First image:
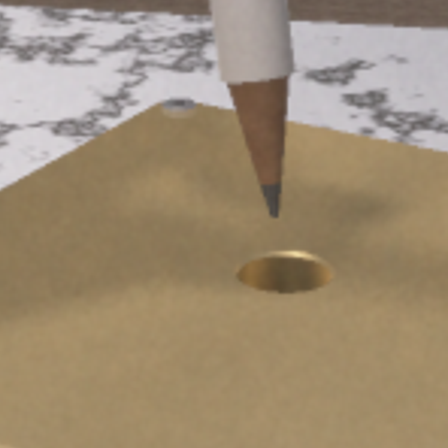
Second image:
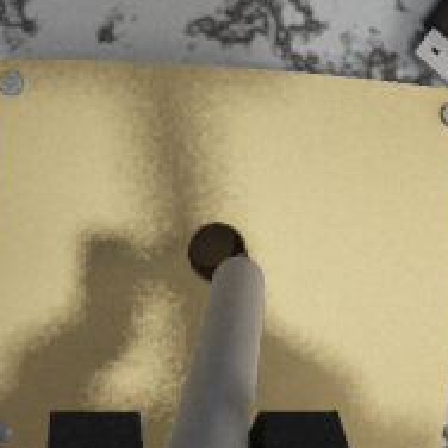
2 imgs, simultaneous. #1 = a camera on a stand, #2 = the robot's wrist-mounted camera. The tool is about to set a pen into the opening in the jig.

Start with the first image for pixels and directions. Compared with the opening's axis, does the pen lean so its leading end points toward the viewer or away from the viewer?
toward
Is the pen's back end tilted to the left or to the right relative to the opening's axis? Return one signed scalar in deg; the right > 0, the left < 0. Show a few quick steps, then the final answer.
Leading end at (274, 217)
20 mm back along its center line: (255, 60)
If it were straight, that would be at (276, 66)
The difference has a component of 21.6 px to the left
At about 8.14 px/mm, that's 21.6 / 8.14 = 2.7 mm
Its back end leans asin(2.7 / 20) = 8° that way, so its leading end points to the right
=> -8
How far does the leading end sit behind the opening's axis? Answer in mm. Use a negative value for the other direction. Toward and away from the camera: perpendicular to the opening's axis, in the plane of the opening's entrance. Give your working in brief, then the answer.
Leading end at (274, 217), opening at (284, 271)
Gap along the axis ≈ 9.7 mm
Pushed straight in, it lands at (273, 287)
Its miss has a component of 15.7 px toward the viewer
Scale that way ≈ 3.28 px/mm
Offset = 15.7 / 3.28 = 4.8 mm
=> -4.8
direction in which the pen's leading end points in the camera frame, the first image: [0.13, 0.98, 0.17]
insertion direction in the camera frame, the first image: [0.01, 0.93, 0.37]
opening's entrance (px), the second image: (216, 253)
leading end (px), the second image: (243, 253)
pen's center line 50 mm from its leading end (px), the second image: (226, 350)
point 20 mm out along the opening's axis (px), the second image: (222, 261)
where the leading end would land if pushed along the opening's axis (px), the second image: (239, 249)
